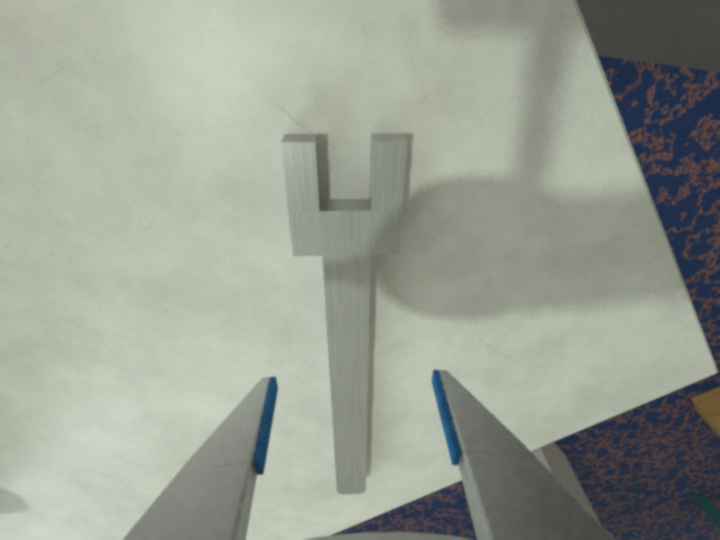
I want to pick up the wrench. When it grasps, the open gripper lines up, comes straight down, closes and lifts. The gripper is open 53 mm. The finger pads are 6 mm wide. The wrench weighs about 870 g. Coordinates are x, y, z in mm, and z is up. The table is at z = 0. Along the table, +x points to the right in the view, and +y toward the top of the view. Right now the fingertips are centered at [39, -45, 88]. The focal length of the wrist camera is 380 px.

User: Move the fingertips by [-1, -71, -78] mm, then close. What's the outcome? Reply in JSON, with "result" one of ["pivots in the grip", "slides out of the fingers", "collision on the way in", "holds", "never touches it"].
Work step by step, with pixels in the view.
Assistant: Open fingertips: [307, 357] and [393, 354]
Their height above the table: 9 mm
Way in: clear.
The fingers overlap it by 5 mm from their tips.
Width at the pads: 23 mm
Once gripped, the pads press on it head-on.
Weight: about 870 g
Center of mass: [348, 353], 2 mm horizontally from the middle of where it's gripped
The pads can hold that.
Answer: {"result": "holds"}

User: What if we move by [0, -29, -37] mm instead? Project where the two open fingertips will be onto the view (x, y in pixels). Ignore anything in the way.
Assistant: [295, 360] and [409, 355]

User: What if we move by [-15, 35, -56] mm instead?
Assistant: [249, 217] and [378, 213]
